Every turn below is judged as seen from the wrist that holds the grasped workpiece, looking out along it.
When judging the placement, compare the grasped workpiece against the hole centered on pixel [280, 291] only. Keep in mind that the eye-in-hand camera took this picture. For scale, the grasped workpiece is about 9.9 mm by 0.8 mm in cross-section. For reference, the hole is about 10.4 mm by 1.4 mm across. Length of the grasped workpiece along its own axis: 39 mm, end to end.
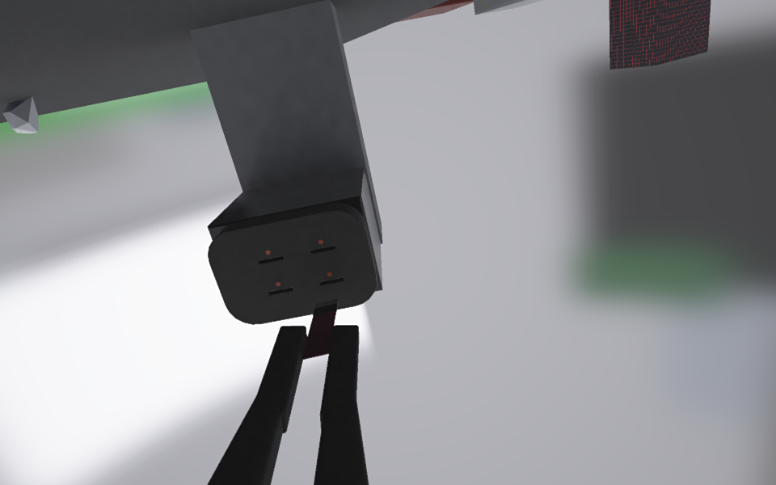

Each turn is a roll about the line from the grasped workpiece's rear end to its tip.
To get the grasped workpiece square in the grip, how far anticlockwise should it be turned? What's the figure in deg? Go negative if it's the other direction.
-15
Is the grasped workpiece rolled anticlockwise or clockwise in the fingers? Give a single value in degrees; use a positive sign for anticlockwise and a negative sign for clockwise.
15
